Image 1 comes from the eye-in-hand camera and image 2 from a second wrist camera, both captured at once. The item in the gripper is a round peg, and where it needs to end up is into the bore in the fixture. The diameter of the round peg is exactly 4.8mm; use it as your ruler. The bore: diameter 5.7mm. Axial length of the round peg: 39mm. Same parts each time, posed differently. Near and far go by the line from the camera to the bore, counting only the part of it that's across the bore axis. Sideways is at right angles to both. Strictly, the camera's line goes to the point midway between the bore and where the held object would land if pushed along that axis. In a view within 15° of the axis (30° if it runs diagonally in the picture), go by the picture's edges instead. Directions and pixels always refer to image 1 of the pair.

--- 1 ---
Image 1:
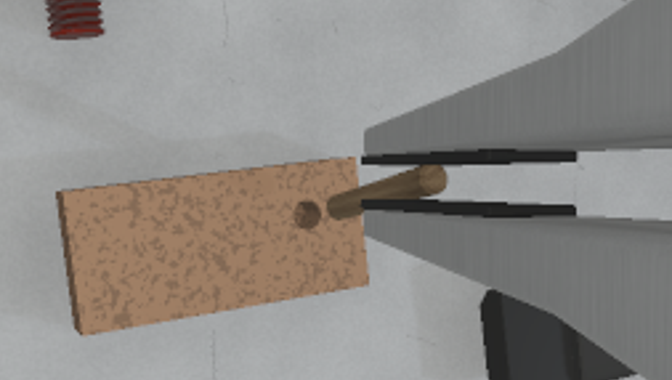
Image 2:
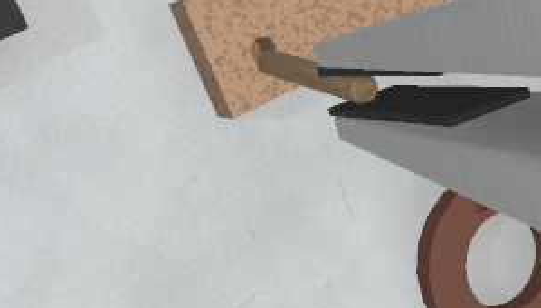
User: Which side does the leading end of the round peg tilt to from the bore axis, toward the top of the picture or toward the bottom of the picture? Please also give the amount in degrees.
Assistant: down, 8°
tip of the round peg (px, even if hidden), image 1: [337, 207]
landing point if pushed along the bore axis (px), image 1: [321, 206]
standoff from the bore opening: 8 mm

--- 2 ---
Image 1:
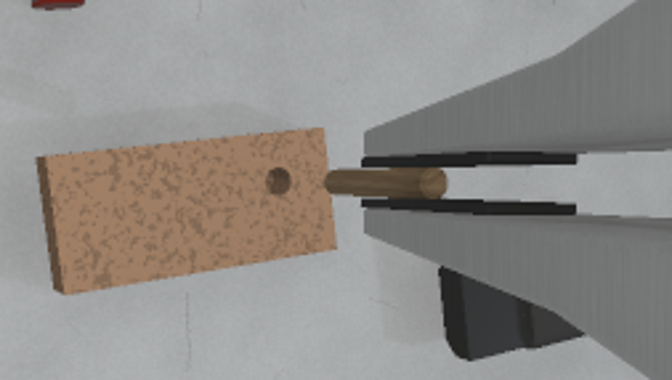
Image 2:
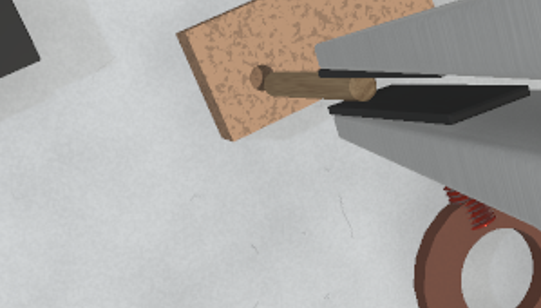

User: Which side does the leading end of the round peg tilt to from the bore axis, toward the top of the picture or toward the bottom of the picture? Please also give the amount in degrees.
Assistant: 0°
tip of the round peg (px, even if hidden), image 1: [335, 182]
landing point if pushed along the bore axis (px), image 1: [293, 181]
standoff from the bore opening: 19 mm

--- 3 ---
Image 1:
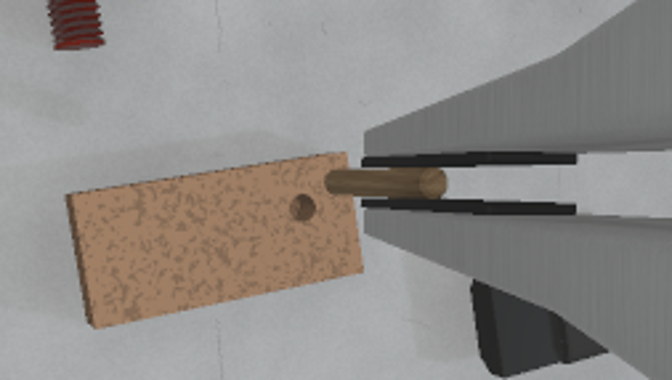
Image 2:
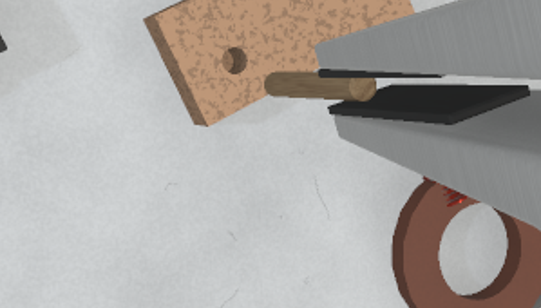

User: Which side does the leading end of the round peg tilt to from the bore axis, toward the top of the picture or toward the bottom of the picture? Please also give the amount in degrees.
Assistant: 0°
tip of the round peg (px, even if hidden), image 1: [335, 182]
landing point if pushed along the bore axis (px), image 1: [300, 182]
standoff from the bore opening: 18 mm

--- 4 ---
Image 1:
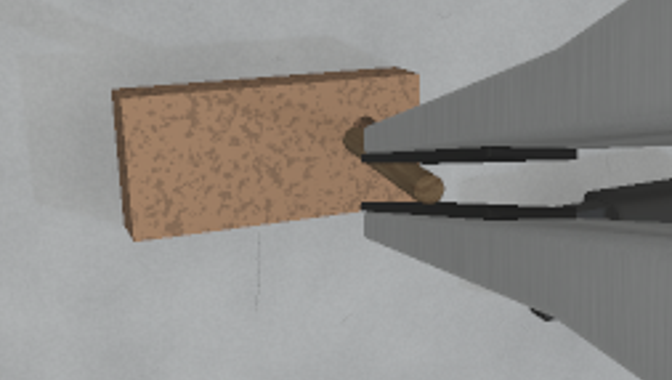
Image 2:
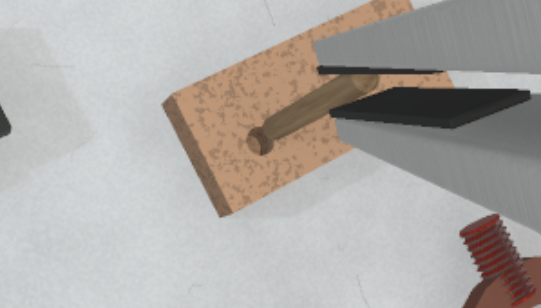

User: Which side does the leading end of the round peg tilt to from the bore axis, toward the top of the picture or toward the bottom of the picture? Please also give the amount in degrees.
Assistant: up, 2°
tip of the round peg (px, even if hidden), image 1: [354, 139]
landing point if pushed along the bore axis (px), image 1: [351, 137]
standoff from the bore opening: 2 mm

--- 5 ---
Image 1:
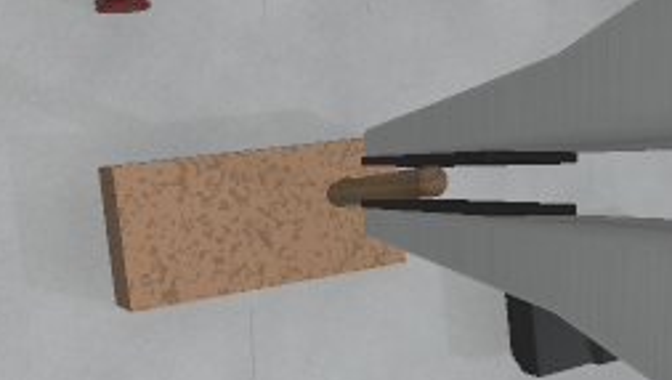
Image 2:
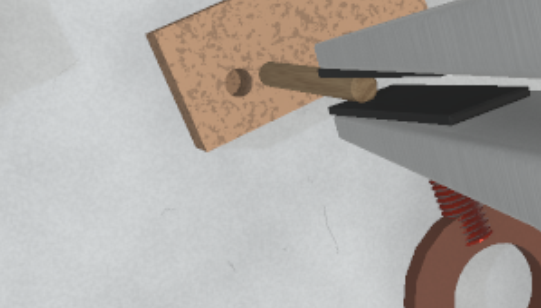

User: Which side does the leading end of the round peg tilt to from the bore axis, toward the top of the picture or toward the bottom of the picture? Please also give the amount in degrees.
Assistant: down, 4°
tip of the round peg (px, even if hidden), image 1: [337, 194]
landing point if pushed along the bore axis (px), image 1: [324, 194]
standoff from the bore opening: 6 mm

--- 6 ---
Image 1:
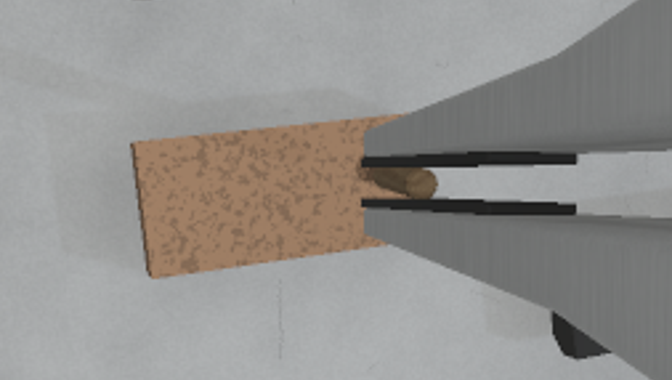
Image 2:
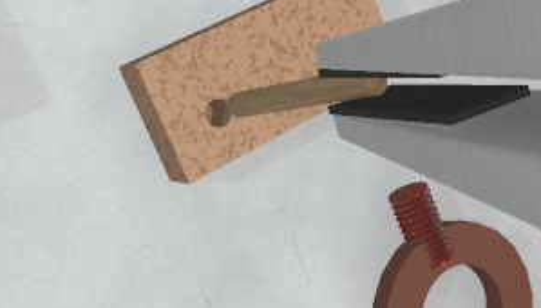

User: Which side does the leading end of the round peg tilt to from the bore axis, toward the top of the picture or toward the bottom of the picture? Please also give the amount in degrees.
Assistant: up, 1°
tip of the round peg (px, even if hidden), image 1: [385, 175]
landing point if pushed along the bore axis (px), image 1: [370, 175]
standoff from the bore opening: 10 mm
